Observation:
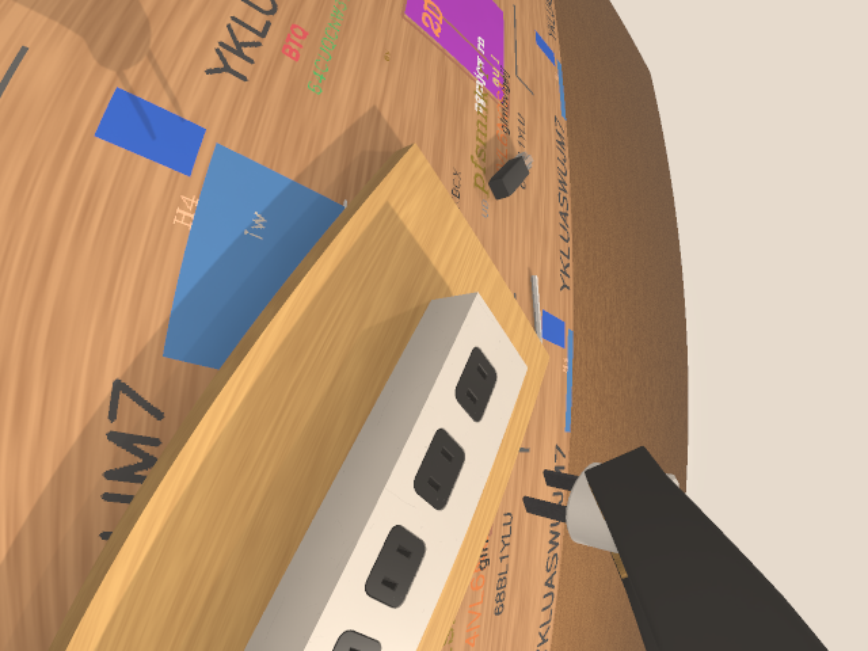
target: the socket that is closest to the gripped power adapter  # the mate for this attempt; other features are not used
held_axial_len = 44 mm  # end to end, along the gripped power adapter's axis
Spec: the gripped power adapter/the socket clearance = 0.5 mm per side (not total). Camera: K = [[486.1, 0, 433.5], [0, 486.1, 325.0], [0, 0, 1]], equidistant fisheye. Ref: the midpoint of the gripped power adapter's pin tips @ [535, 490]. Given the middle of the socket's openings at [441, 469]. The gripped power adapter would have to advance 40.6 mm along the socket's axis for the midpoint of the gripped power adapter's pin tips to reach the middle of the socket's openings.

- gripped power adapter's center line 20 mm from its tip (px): [590, 503]
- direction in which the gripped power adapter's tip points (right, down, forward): [-0.71, -0.01, 0.71]
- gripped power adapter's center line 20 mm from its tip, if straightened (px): [593, 494]
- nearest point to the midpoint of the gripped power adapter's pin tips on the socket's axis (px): [538, 478]
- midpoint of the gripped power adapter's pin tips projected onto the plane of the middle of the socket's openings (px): [437, 479]
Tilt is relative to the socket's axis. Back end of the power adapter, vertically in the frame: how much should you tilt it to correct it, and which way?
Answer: 7°, up
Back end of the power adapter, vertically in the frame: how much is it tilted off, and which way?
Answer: 7°, down
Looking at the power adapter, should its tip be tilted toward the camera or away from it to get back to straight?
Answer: toward
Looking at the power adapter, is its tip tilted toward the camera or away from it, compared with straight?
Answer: away
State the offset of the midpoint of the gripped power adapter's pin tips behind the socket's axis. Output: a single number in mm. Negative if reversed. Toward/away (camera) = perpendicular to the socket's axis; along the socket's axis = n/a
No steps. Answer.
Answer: -1.6
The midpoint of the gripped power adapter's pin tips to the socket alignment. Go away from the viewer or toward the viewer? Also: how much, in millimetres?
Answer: away, 1.6 mm
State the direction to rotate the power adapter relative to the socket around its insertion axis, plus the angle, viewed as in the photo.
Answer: counterclockwise, 19°
